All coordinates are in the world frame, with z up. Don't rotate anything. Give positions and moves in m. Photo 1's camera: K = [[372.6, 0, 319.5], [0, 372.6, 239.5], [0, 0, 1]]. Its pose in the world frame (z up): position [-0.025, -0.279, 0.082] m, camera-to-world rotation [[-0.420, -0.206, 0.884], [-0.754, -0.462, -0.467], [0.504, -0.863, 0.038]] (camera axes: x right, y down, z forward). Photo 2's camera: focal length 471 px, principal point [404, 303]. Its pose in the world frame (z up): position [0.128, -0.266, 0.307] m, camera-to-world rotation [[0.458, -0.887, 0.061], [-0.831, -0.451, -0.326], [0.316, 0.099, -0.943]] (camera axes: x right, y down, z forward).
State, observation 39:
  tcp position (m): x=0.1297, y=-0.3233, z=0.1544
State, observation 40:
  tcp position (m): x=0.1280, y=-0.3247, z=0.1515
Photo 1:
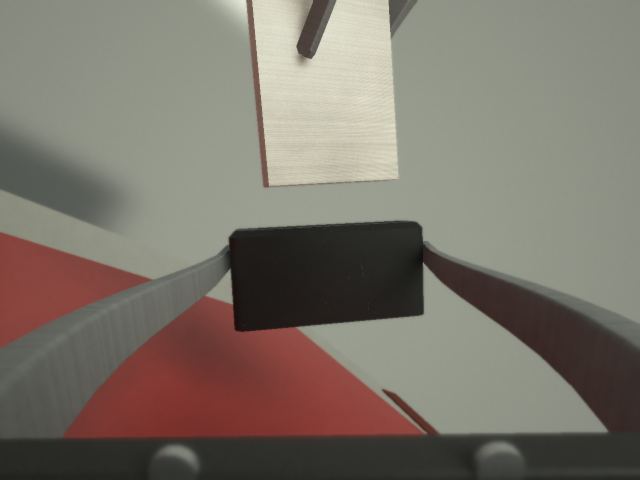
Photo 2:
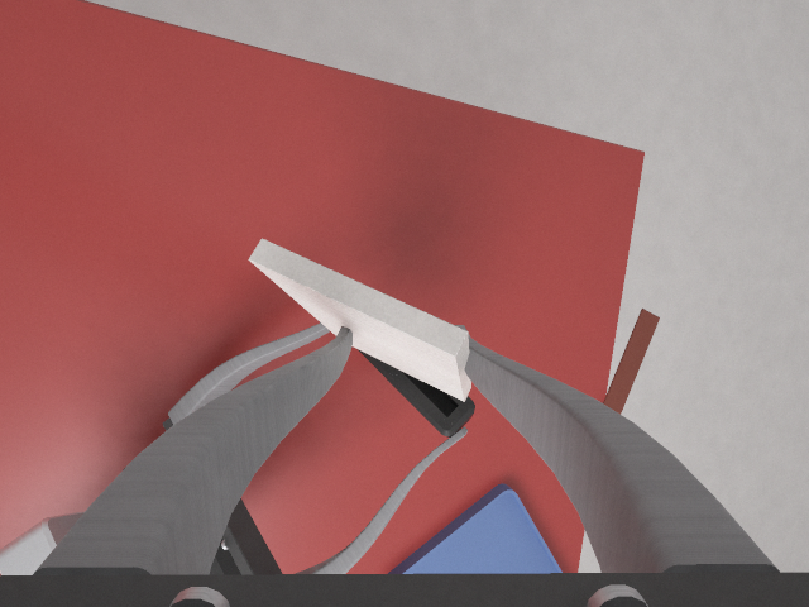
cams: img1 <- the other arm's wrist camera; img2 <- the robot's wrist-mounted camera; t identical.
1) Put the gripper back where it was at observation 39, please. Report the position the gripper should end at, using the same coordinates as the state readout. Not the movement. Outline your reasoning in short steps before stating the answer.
Now at x=0.1280, y=-0.3247, z=0.1515
Move by x=0.0017, y=0.0014, z=0.0029
x: 0.1280 + 0.0017 = 0.1297
y: -0.3247 + 0.0014 = -0.3233
z: 0.1515 + 0.0029 = 0.1544
So: x=0.1297, y=-0.3233, z=0.1544
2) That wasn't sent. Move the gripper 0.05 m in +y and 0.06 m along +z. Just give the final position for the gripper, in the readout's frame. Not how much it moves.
x=0.1280, y=-0.2747, z=0.2115
